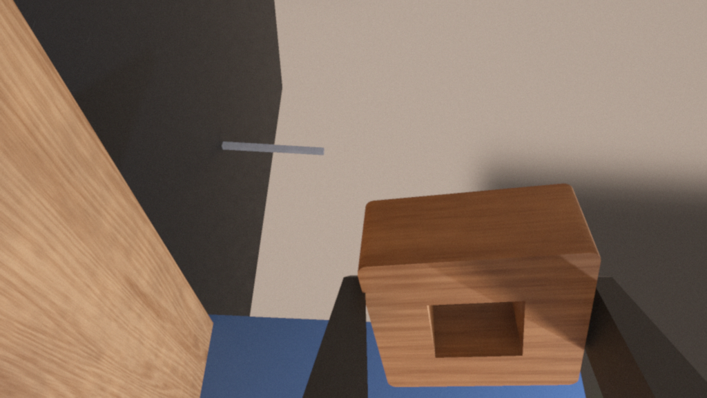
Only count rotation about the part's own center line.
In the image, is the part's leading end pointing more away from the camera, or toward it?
away

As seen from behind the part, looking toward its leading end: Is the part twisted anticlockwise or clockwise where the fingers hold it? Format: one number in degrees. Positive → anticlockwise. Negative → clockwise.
11

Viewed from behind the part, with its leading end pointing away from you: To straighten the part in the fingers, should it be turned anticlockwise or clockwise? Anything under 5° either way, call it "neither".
clockwise
